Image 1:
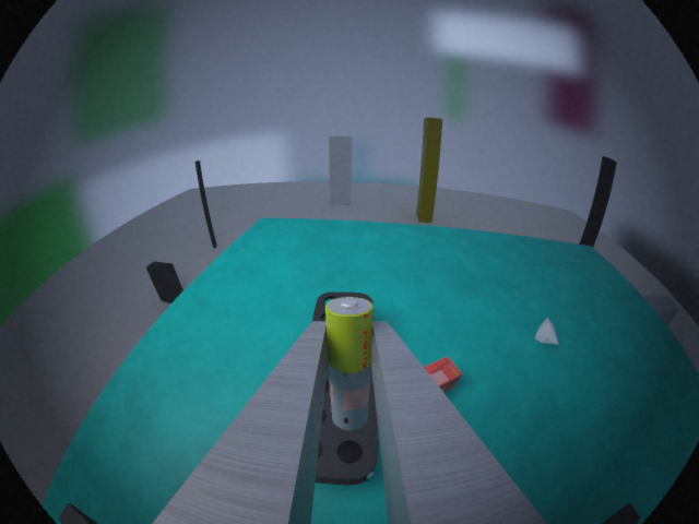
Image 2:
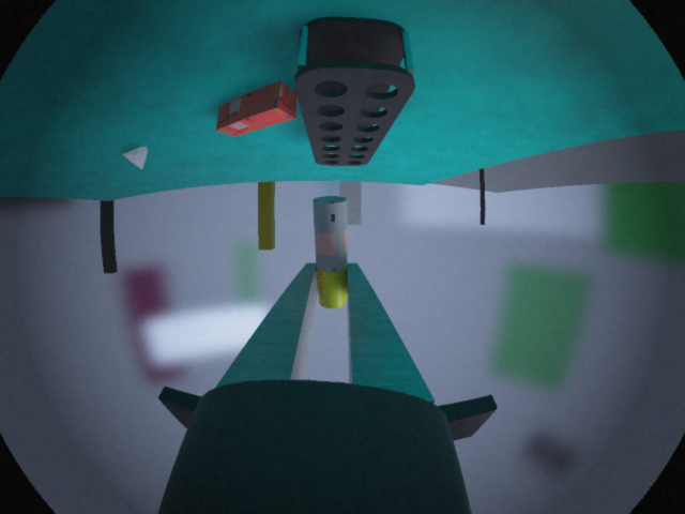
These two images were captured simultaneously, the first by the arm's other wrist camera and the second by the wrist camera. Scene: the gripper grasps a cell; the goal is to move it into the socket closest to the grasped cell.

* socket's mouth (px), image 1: (349, 451)
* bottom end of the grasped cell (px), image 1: (350, 417)
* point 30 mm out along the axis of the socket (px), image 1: (349, 440)
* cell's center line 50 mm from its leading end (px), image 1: (349, 338)
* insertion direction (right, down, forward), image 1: [0.00, 0.86, 0.52]
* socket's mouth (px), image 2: (330, 89)
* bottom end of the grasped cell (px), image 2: (330, 198)
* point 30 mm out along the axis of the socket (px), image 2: (330, 135)
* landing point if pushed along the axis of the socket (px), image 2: (330, 92)
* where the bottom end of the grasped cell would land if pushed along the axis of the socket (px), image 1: (349, 448)
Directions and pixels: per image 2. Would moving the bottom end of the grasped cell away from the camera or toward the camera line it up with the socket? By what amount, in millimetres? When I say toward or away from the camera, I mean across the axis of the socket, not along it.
toward, 3 mm
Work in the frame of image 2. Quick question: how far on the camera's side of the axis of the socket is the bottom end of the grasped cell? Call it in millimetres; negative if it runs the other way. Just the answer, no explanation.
-3
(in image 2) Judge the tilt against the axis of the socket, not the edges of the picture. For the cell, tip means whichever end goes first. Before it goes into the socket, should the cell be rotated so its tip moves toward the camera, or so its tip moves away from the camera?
It should be rotated so its tip moves away from the camera.
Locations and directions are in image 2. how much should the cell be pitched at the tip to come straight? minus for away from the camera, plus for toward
-18°
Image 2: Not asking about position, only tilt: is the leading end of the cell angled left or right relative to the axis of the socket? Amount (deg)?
left, 1°
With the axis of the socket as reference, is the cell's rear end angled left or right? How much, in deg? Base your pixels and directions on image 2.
right, 1°
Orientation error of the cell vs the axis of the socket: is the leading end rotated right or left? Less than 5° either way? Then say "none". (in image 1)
none
